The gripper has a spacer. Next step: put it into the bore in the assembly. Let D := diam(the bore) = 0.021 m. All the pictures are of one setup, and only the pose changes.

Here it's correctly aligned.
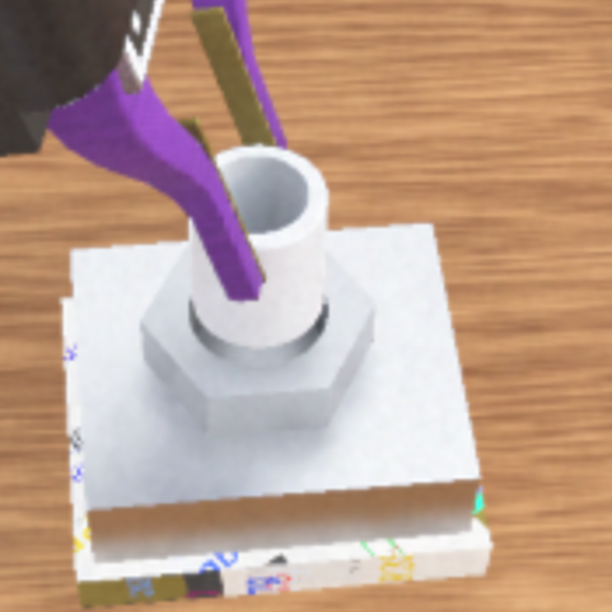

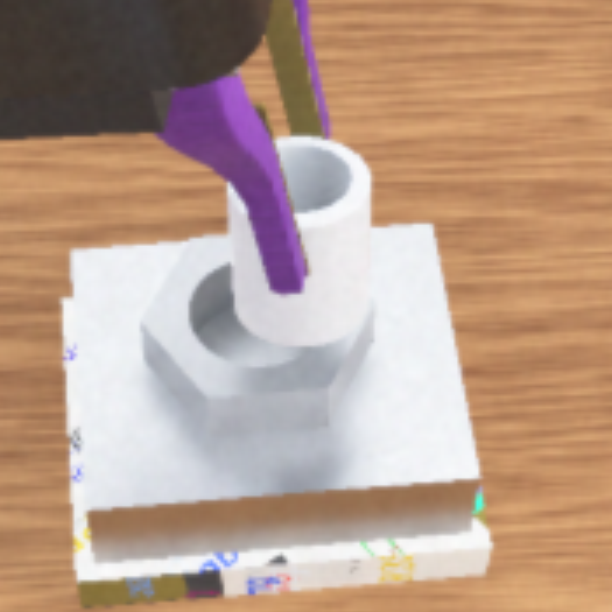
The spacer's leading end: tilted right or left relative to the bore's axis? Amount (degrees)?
2° right

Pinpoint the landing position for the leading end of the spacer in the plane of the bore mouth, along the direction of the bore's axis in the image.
(300,345)

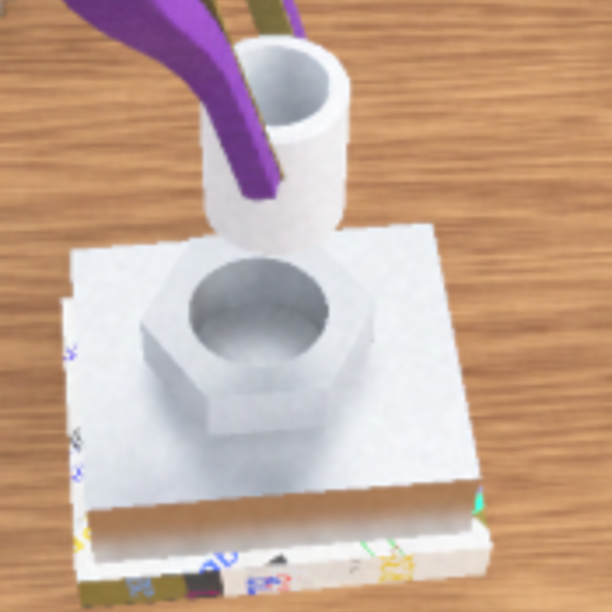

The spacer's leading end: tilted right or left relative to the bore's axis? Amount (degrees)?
0°

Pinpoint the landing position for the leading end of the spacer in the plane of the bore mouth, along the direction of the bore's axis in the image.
(273,312)

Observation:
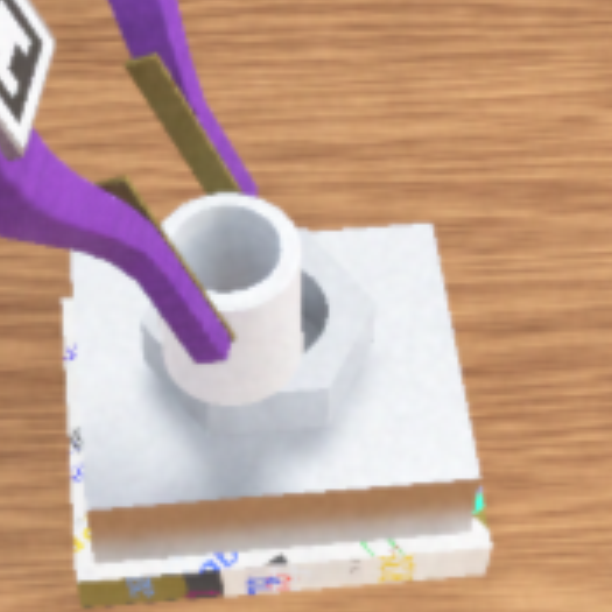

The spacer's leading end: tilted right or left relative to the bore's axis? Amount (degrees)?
1° right

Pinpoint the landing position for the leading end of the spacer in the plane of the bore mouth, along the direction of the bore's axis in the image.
(233,399)

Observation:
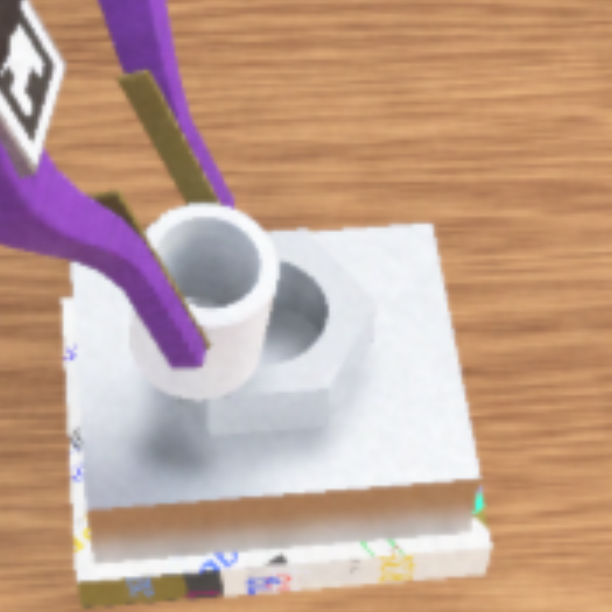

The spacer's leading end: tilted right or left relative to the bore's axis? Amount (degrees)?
7° left

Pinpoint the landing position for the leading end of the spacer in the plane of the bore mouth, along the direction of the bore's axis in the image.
(195,349)

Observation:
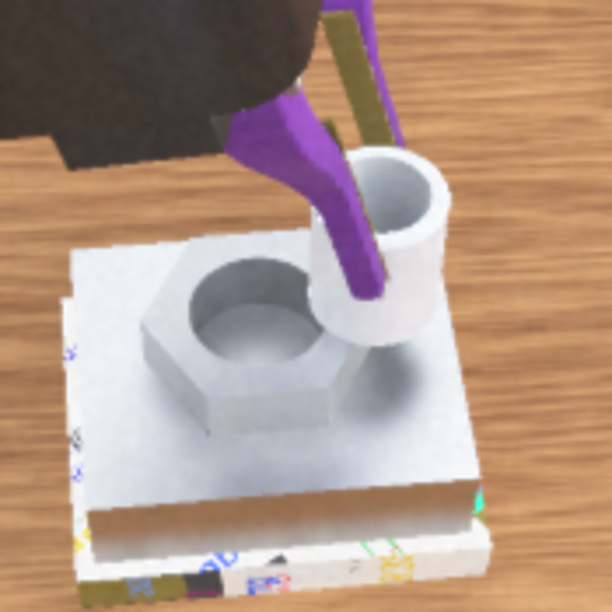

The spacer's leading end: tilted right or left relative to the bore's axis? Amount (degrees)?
0°

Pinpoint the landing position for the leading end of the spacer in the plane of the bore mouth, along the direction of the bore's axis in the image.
(372,298)

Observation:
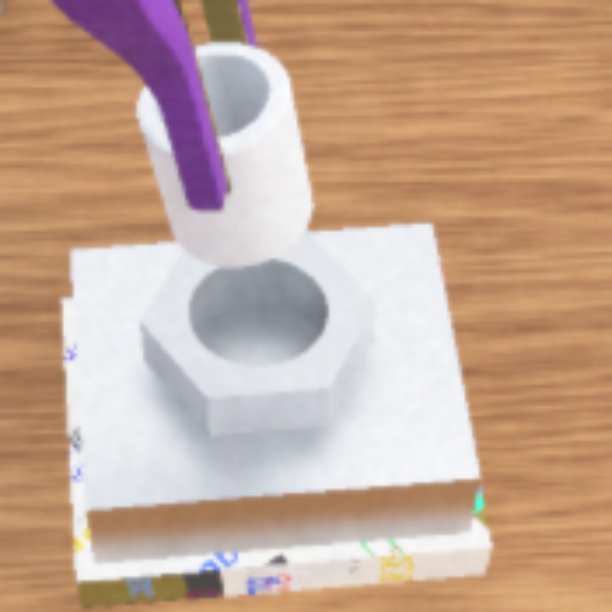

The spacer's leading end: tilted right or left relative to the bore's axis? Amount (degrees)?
9° right

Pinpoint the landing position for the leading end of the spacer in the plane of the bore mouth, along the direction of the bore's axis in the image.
(243,343)
